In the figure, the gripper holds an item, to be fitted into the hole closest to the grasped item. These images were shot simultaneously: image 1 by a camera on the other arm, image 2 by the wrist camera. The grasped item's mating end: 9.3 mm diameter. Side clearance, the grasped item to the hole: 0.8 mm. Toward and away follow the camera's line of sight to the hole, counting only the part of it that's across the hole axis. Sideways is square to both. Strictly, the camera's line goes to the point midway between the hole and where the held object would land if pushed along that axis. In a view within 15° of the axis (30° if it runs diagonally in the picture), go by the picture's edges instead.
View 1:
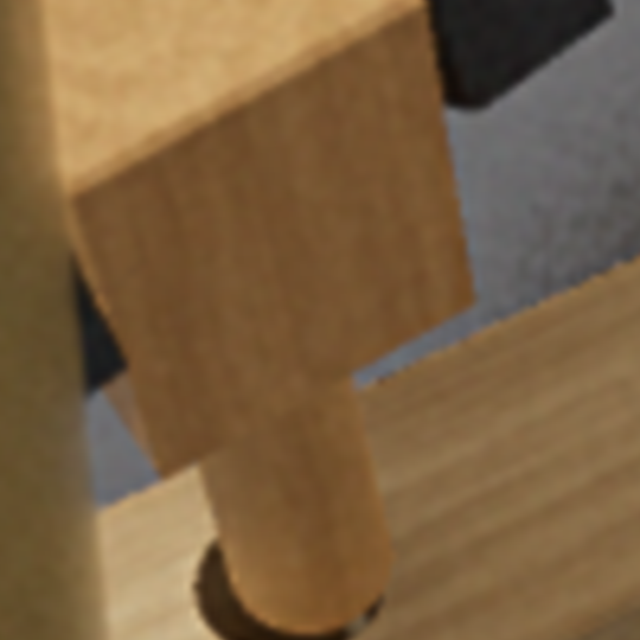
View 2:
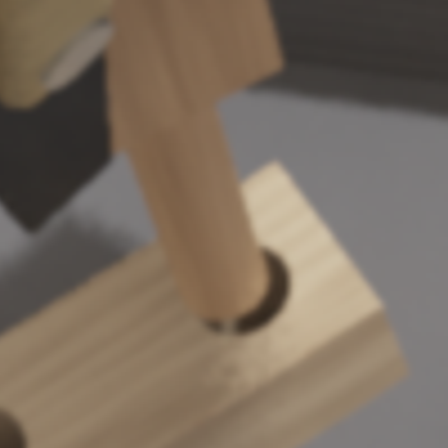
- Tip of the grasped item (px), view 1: [310, 559]
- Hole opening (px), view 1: [289, 583]
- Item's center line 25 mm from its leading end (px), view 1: [253, 345]
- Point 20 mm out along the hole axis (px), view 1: [266, 365]
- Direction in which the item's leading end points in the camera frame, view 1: [0.05, 0.41, 0.91]
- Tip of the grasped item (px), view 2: [223, 283]
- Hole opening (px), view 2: [241, 289]
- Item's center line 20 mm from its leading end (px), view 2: [181, 158]
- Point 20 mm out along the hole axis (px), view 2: [187, 196]
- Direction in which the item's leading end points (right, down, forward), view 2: [0.24, 0.73, 0.64]
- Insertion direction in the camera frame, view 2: [0.31, 0.59, 0.74]
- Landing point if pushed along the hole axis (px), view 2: [229, 292]
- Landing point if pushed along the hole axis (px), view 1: [312, 580]
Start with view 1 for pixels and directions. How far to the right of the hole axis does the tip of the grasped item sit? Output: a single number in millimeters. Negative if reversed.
1
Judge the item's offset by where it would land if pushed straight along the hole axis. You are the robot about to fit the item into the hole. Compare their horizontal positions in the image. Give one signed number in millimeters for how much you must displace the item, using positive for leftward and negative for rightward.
+1 mm
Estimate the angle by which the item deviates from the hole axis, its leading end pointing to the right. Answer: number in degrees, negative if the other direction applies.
4
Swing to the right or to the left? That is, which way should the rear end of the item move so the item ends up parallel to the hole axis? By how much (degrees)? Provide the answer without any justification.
4° right
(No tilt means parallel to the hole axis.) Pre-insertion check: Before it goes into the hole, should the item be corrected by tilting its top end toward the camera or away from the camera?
Its top end should be tilted 9° away from the camera.
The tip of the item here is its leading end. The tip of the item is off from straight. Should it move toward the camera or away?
toward
